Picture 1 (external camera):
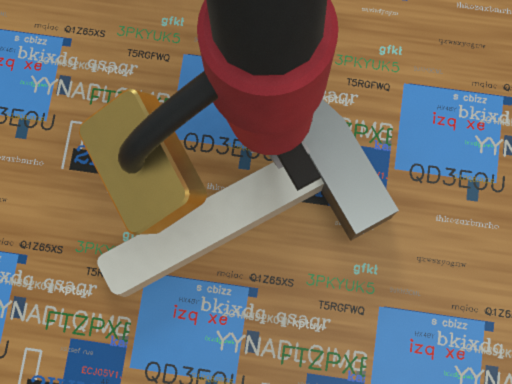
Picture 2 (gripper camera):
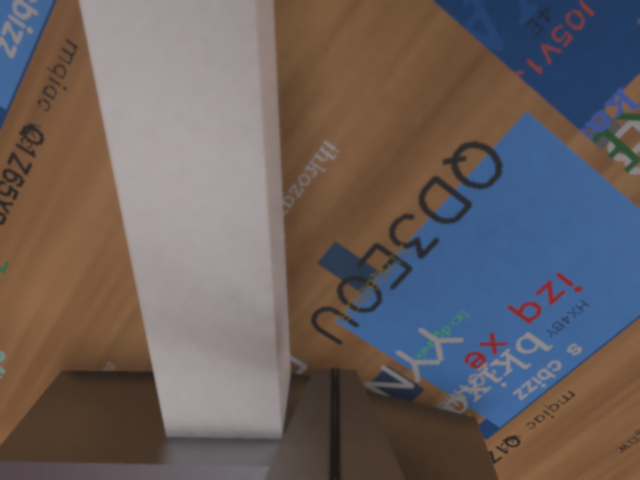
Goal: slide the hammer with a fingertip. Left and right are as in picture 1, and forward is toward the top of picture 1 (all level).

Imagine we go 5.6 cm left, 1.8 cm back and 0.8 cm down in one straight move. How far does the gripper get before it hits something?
All the way
